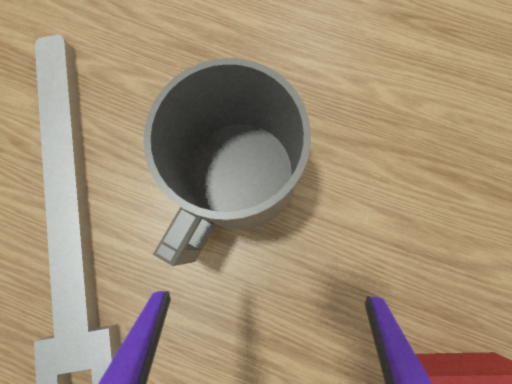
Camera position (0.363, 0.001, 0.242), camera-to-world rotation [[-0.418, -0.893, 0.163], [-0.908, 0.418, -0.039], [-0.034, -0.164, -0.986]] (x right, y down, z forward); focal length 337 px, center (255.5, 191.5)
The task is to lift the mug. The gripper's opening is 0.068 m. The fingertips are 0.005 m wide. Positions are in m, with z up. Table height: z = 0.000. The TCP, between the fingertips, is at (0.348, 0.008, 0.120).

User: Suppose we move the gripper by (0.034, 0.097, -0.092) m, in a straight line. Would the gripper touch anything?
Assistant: No.
